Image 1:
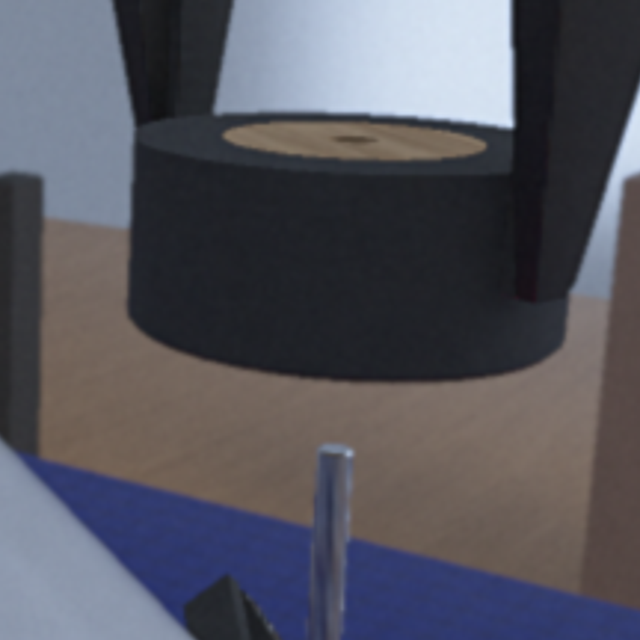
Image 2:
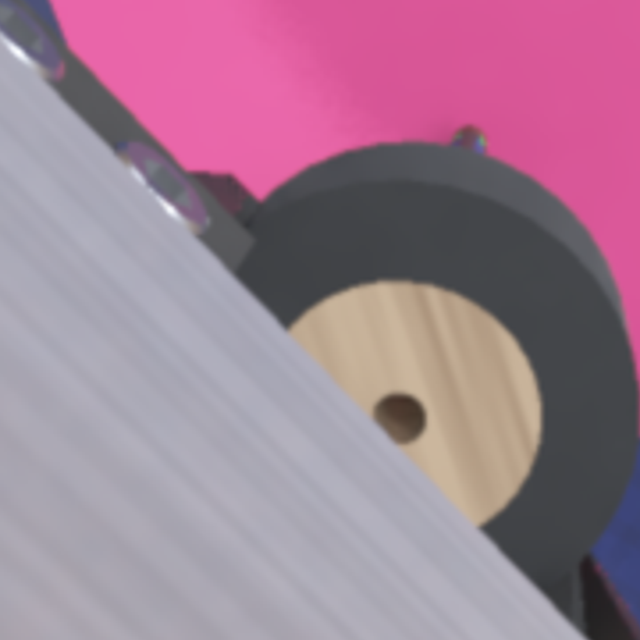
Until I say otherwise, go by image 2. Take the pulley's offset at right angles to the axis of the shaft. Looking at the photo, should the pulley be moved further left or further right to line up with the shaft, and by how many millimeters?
Further right, 1 mm

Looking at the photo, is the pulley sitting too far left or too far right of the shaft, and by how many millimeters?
Too far left, 1 mm

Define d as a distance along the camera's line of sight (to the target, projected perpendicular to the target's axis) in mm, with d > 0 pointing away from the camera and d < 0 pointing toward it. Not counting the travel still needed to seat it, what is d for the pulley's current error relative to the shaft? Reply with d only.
-3

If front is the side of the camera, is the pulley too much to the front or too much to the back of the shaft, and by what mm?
Too much to the front, 3 mm.
